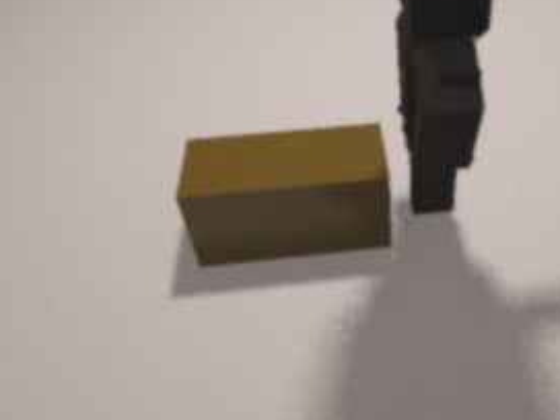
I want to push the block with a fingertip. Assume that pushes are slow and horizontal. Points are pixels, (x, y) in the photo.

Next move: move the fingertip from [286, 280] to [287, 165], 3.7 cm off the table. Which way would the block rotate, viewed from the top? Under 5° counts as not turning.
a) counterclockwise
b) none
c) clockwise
b
